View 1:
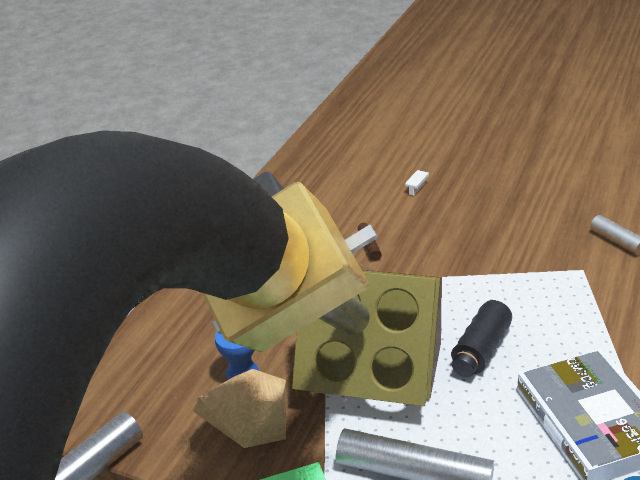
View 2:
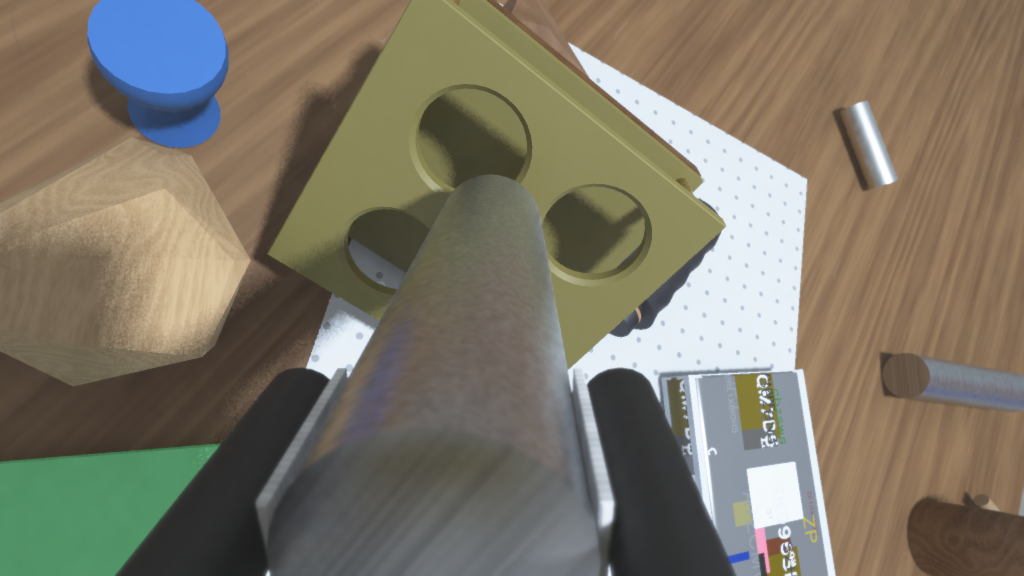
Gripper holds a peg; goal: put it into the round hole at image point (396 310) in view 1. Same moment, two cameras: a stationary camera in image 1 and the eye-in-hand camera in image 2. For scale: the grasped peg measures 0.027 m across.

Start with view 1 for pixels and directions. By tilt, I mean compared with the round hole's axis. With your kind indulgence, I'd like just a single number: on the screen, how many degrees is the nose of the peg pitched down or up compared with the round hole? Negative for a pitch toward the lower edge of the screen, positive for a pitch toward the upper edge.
-13°
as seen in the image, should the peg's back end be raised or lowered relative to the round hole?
it should be lowered.
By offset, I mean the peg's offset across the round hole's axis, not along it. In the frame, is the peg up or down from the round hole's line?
It's down from the line in the frame.
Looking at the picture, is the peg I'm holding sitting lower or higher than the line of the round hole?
lower
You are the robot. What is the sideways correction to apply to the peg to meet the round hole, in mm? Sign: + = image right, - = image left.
+31.4 mm
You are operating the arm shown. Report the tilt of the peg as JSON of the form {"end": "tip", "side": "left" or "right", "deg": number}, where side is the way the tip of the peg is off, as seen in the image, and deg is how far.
{"end": "tip", "side": "right", "deg": 3}
